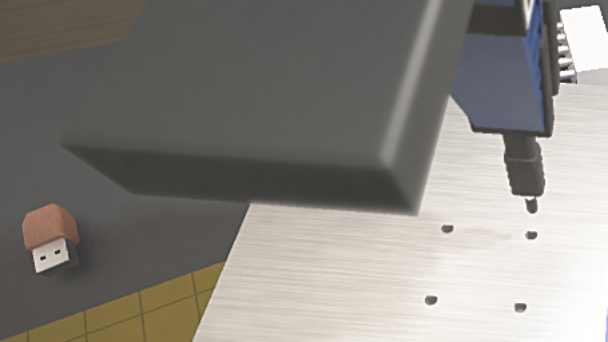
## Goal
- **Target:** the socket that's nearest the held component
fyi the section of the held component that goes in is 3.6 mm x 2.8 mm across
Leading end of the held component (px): (532, 209)
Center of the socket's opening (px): (531, 234)
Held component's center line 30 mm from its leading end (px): (520, 142)
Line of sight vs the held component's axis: 35 degrees
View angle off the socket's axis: 32 degrees
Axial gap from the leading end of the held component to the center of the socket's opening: 14.4 mm
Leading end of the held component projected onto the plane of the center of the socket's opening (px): (537, 233)
